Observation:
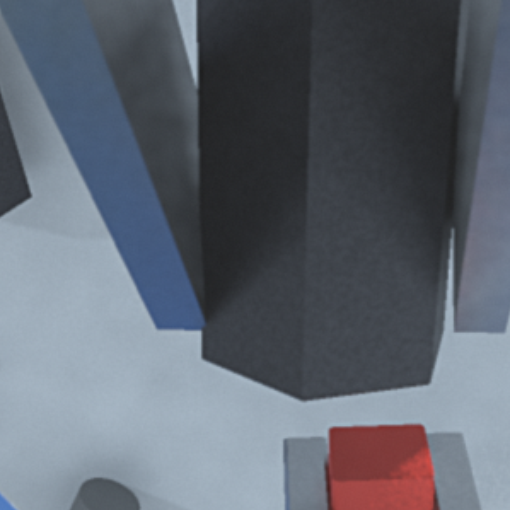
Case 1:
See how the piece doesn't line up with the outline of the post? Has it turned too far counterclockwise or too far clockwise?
clockwise
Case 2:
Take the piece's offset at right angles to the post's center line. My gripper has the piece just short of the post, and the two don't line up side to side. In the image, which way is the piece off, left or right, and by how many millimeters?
Left, 6.5 mm
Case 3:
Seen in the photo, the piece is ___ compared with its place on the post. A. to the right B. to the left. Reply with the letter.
B
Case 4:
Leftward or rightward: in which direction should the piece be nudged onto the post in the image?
Rightward
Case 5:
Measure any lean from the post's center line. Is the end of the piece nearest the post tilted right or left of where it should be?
left
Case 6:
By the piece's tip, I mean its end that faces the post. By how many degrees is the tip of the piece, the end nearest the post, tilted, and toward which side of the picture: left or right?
3° to the left
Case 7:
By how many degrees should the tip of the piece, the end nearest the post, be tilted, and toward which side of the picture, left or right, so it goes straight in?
3° to the right
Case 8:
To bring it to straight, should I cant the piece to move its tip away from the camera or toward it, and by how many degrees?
Tip away from the camera, 4°
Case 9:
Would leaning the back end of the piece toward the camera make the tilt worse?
No
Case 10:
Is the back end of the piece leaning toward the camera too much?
No
